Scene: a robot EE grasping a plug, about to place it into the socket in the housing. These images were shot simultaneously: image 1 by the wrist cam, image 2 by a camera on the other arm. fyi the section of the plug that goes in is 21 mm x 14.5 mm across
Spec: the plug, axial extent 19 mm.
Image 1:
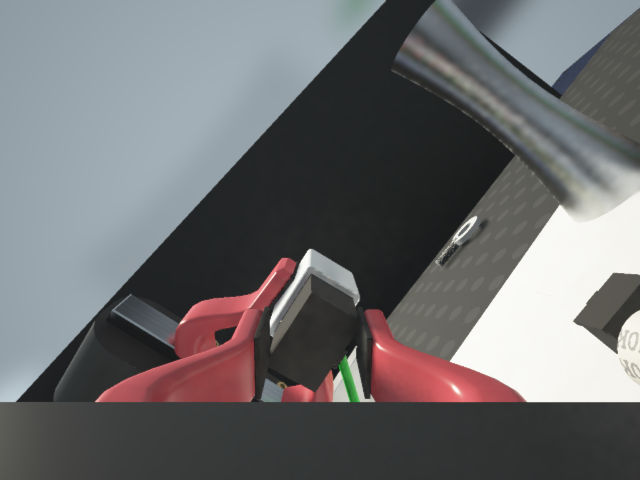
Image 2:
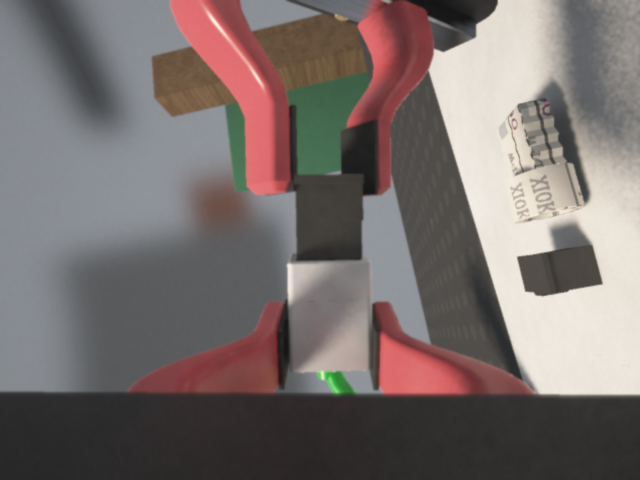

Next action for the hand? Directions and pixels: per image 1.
It's lined up and straight, so guide it straight in.
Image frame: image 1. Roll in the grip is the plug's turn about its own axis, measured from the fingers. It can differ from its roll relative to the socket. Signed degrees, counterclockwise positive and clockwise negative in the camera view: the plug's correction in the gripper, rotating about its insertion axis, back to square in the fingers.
31.3°
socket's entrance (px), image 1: (313, 315)
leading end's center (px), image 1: (313, 315)
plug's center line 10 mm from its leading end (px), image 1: (313, 329)
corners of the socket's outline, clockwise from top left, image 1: (311, 273), (353, 298), (315, 355), (273, 331)
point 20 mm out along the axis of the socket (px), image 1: (313, 346)
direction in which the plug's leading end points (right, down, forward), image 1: [-0.01, -0.19, 0.98]
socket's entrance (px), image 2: (326, 256)
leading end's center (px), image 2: (326, 255)
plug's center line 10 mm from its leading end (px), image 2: (326, 215)
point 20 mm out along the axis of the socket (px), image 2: (325, 175)
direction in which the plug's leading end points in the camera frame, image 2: [0.01, 1.00, 0.05]
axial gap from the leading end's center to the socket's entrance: 0.02 cm
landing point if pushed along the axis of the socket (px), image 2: (326, 256)
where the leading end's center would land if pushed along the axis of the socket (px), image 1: (313, 315)
